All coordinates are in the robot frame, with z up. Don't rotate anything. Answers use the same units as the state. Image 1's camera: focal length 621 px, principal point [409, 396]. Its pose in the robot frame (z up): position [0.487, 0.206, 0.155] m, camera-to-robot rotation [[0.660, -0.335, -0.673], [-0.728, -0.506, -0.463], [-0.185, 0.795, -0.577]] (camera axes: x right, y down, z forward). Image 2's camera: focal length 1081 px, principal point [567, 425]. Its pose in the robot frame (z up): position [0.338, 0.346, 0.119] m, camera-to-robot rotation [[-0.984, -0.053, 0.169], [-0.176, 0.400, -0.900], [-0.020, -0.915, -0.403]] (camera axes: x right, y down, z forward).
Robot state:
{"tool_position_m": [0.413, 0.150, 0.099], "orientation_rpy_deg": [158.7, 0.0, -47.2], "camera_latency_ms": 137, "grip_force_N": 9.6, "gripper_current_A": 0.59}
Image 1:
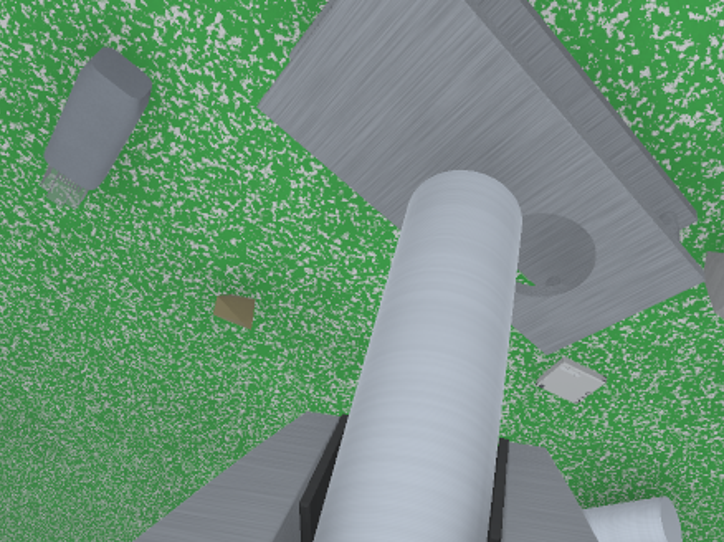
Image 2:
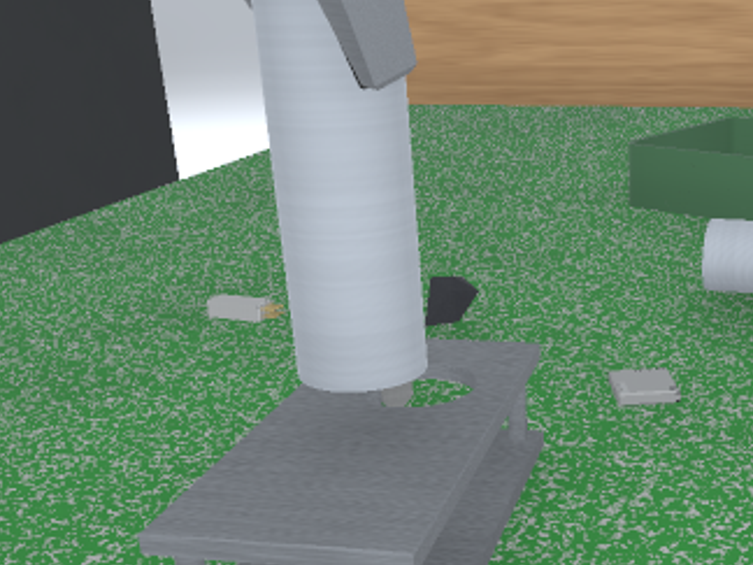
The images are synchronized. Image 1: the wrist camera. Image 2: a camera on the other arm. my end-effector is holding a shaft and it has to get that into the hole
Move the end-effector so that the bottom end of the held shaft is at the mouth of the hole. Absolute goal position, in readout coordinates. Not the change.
[0.411, 0.123, 0.085]
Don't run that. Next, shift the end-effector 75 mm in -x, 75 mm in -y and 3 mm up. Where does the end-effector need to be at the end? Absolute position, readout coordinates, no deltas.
[0.338, 0.075, 0.102]
